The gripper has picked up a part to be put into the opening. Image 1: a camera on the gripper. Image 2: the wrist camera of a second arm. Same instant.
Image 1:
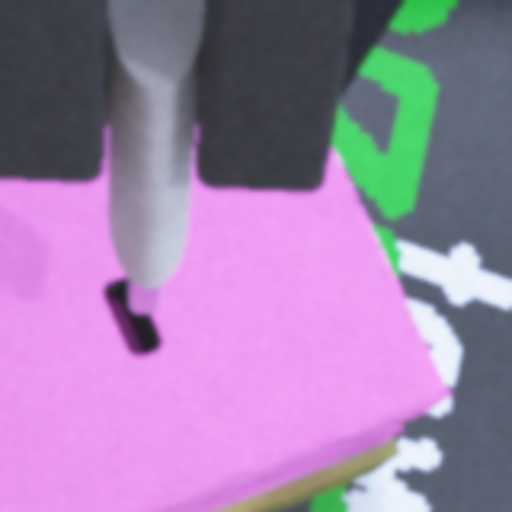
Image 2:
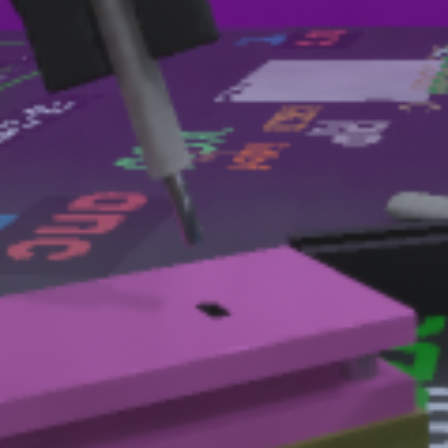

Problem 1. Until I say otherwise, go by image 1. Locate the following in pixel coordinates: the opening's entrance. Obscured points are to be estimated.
[132, 316]
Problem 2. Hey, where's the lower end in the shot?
[145, 280]
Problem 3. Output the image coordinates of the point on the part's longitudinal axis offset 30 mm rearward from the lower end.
[155, 35]
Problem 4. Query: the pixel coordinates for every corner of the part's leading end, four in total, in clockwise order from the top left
[128, 245], [160, 245], [161, 315], [129, 315]
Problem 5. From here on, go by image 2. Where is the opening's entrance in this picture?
[213, 309]
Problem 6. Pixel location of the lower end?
[194, 242]
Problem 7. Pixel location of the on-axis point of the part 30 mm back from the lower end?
[119, 17]
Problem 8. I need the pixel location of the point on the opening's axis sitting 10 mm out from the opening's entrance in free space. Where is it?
[209, 237]
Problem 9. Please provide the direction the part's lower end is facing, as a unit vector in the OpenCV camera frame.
[0.30, 0.94, 0.18]
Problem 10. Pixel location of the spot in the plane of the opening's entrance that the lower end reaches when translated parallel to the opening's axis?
[198, 312]
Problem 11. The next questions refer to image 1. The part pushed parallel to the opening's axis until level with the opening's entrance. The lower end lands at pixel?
[108, 324]
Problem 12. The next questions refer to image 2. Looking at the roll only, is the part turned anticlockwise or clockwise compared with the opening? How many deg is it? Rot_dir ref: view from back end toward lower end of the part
Clockwise, 25 deg
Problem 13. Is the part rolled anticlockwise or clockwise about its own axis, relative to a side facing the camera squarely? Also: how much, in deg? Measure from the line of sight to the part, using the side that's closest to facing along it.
Hard to tell from this view: probably between 22 deg clockwise and 19 deg anticlockwise. A closer look or another angle would help.
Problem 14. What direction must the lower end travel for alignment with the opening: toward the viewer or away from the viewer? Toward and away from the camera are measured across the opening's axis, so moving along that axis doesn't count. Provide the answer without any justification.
Away
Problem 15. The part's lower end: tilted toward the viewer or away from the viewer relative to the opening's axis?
Toward
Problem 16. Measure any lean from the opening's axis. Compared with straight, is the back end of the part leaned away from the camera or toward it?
Away from the camera
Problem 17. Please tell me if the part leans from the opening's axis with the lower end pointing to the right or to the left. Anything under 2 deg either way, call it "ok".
Right
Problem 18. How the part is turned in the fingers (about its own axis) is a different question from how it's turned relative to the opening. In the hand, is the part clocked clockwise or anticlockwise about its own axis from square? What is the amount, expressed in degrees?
Anticlockwise, 3 deg
